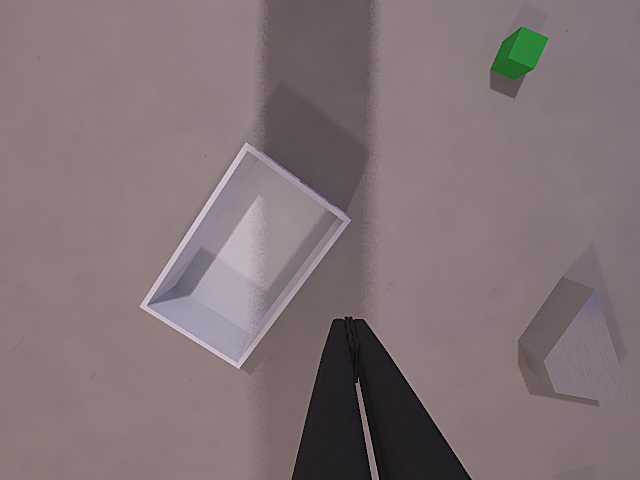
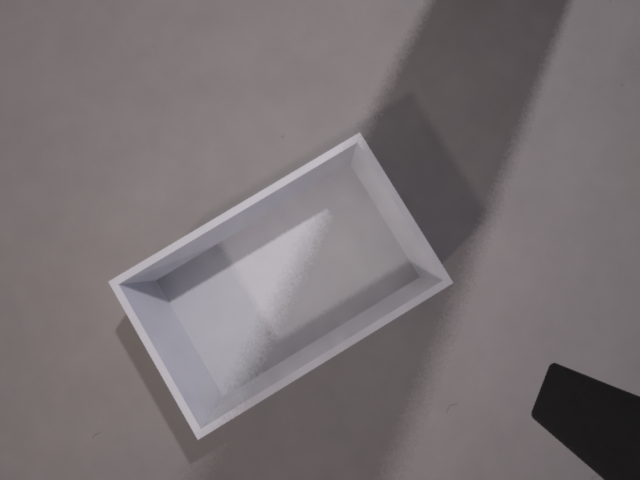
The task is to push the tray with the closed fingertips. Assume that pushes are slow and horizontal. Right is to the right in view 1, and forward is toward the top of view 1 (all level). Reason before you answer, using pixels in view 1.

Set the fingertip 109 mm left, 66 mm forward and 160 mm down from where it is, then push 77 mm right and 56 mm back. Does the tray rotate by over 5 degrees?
Center of mass: [251, 254]
Path: [203, 164] to [294, 229]
Looking along the push, its line passes 39 mm left of the center of mass.
Pushing on the left turns it clockwise.
Answer: Yes
